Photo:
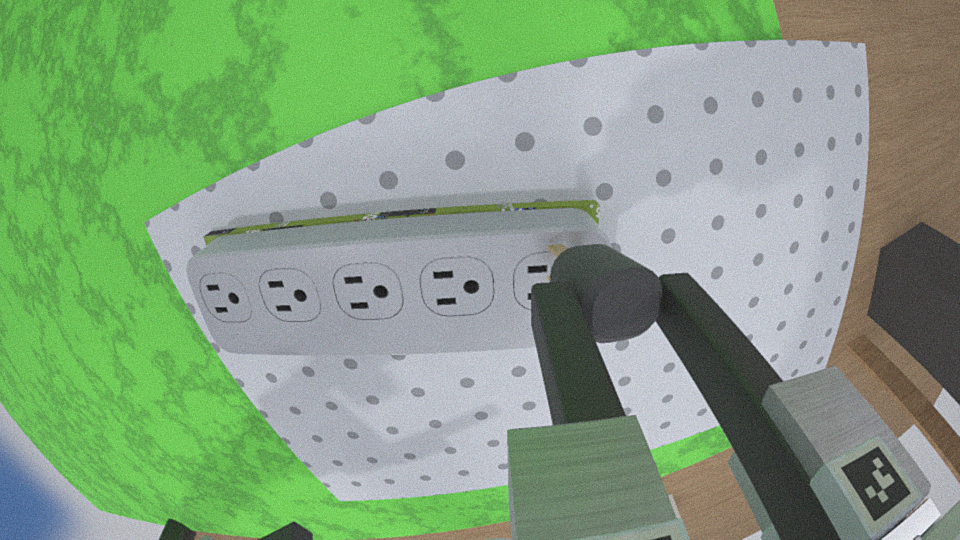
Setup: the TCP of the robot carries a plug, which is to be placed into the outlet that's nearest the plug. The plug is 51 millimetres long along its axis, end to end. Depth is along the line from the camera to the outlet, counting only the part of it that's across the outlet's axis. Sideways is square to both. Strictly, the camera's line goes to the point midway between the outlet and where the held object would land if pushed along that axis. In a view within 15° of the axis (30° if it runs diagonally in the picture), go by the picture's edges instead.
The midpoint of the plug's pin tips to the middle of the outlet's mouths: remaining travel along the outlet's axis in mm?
3.0 mm
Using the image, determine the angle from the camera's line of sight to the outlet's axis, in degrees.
31 deg
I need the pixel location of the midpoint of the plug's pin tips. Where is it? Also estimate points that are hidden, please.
(566, 260)
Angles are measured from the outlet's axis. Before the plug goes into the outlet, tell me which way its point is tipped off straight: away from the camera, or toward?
Away
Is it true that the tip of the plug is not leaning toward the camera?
Yes
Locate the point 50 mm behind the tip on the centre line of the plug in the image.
(625, 308)
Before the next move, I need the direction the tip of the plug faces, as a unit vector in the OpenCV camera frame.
[-0.16, -0.29, 0.95]
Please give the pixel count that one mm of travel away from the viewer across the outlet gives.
2.1
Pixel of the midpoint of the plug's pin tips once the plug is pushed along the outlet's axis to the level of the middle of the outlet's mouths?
(565, 256)
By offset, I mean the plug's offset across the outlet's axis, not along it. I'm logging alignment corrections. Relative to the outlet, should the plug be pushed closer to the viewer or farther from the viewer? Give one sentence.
It should be pushed farther from the viewer.
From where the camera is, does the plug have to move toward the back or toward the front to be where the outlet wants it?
back
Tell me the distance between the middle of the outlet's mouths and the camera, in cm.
16.2 cm
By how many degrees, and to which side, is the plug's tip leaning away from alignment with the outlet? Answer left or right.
10 degrees, left
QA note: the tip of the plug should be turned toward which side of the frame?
Right
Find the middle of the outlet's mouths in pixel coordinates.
(549, 282)
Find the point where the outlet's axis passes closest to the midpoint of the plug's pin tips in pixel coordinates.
(550, 285)
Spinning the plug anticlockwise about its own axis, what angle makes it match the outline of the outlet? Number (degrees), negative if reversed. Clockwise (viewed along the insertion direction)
0
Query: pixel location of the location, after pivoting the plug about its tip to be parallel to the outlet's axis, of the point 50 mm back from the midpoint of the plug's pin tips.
(602, 335)
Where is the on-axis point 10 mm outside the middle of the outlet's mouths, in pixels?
(554, 294)
